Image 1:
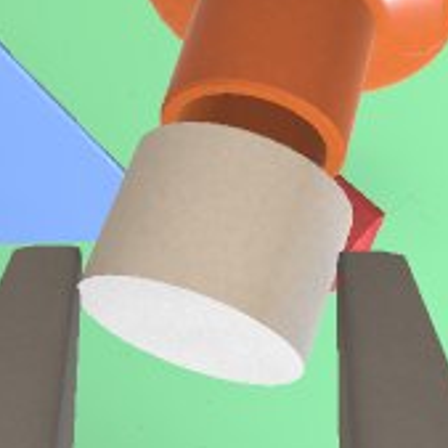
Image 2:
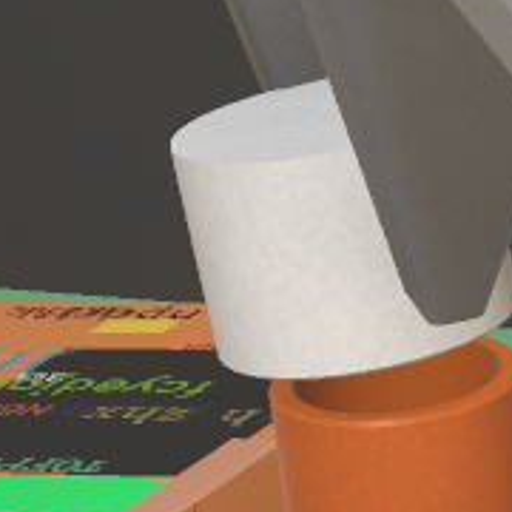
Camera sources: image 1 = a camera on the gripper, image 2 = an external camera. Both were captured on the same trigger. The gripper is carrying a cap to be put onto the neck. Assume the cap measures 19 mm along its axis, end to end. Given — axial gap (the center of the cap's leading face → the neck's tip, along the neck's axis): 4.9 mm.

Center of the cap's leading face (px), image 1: [243, 186]
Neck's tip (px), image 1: [250, 142]
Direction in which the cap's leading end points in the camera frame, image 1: [0.33, -0.87, 0.38]
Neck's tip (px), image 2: [396, 374]
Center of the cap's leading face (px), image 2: [370, 327]
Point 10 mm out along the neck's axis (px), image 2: [382, 265]
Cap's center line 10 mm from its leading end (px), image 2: [346, 216]
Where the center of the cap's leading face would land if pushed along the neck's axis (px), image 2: [377, 380]
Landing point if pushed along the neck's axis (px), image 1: [253, 151]
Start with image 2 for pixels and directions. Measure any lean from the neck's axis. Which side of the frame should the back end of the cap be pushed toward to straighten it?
Right
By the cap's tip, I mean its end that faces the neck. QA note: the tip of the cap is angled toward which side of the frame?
Right
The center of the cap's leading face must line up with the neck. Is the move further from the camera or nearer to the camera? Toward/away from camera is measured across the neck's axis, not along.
Further
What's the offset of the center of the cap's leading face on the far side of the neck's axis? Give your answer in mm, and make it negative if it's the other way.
-1
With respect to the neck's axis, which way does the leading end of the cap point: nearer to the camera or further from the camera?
Nearer
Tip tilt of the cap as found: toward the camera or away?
As found, the tip is tilted 3° toward the camera.
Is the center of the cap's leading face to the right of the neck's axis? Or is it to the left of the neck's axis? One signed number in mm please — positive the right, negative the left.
-2
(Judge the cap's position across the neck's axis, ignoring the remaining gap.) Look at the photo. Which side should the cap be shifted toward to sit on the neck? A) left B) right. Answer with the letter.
B
